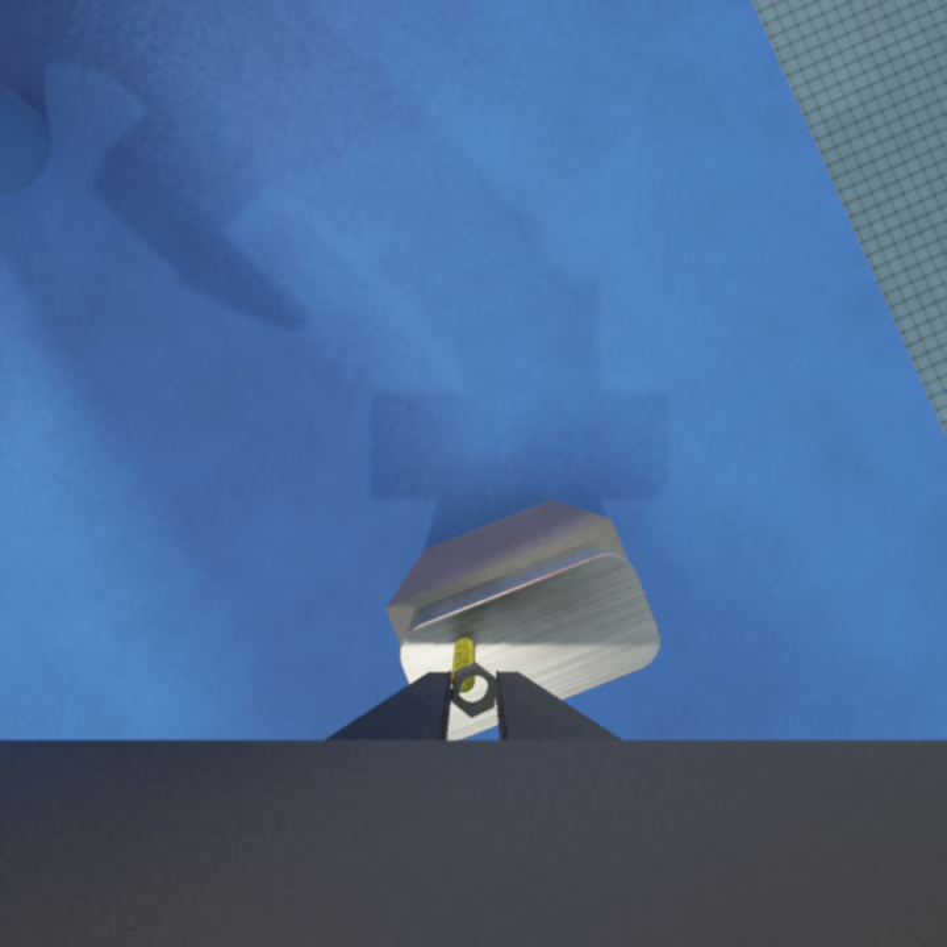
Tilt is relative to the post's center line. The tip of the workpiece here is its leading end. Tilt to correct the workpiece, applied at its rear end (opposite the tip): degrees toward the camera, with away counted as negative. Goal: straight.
-8.2°
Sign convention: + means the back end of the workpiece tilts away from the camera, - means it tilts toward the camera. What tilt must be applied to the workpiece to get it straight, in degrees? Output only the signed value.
+8.2
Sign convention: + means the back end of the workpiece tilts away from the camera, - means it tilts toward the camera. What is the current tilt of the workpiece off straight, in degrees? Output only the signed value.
-8.2
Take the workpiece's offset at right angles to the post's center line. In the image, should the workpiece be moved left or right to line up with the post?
Left
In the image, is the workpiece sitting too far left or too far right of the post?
Right
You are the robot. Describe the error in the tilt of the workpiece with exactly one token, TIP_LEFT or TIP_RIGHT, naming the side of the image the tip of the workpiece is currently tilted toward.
TIP_LEFT
